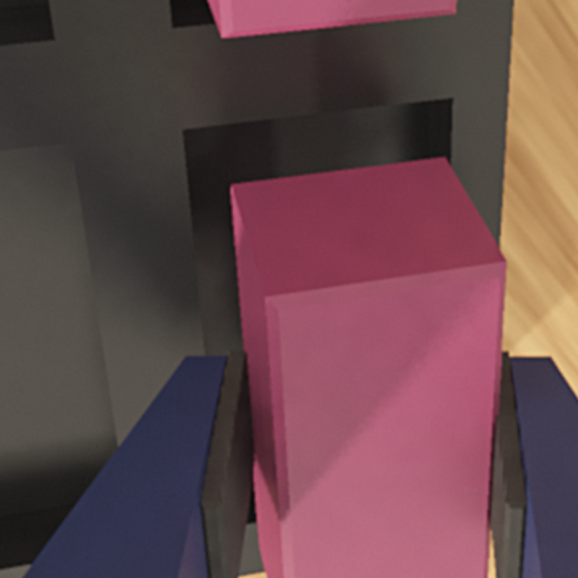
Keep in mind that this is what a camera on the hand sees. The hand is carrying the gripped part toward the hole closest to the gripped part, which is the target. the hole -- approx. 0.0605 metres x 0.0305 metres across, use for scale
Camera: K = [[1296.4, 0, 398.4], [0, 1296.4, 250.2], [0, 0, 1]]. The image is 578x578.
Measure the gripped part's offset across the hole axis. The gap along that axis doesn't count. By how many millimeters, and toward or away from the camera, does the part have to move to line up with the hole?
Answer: 1.6 mm away from the camera.
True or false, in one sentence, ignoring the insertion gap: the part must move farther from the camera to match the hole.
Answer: True, it must move farther from the camera.
